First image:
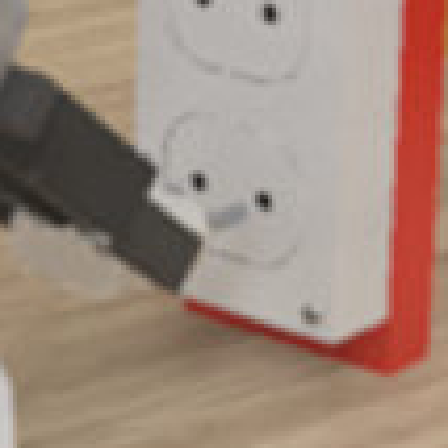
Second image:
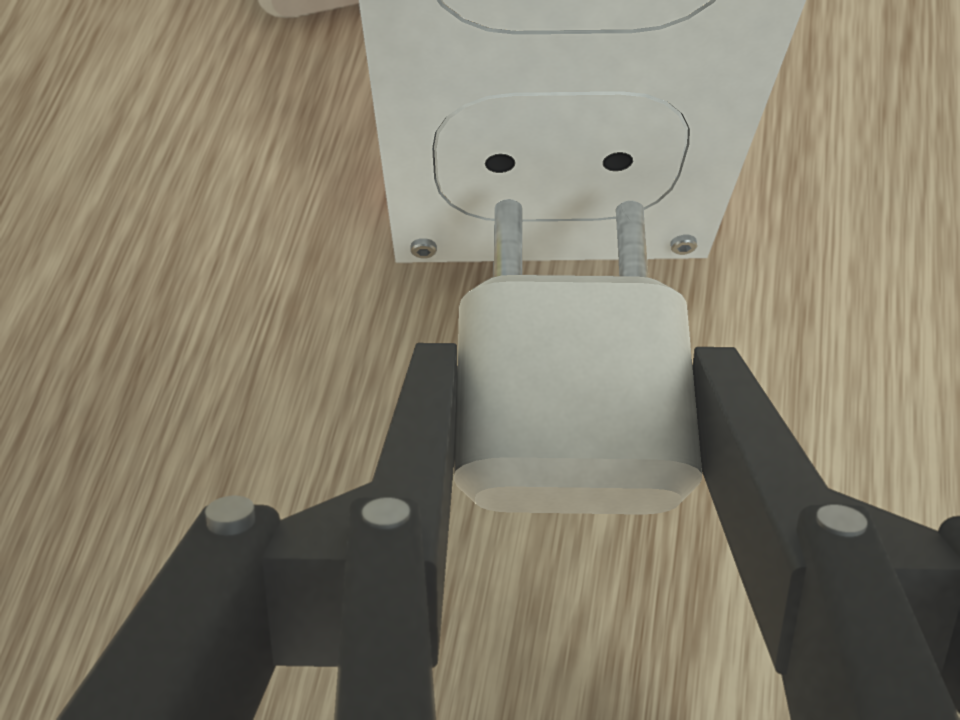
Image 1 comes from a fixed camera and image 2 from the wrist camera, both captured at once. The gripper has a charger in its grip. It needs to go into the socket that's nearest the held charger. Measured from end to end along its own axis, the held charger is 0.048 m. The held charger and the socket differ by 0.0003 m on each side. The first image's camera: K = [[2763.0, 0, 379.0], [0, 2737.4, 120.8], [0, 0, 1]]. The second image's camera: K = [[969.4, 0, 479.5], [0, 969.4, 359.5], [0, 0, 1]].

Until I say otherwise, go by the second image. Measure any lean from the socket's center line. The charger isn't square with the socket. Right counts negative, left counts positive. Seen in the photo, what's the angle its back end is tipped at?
2°
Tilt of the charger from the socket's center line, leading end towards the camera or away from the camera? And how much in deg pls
0°
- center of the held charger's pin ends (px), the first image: (210, 201)
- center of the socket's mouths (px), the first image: (231, 191)
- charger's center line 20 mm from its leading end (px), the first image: (148, 223)
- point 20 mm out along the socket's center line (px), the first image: (173, 213)
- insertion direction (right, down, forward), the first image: [0.59, -0.23, 0.77]
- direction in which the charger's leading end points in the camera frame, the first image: [0.62, -0.22, 0.75]
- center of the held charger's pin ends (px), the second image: (568, 206)
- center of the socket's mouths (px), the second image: (559, 162)
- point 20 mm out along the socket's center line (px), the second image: (566, 267)
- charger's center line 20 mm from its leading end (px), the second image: (572, 316)
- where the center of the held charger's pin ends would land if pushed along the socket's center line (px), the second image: (565, 162)
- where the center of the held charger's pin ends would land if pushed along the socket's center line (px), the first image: (234, 192)
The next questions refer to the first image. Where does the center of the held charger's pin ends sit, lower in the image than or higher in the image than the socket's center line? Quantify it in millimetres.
1 mm lower
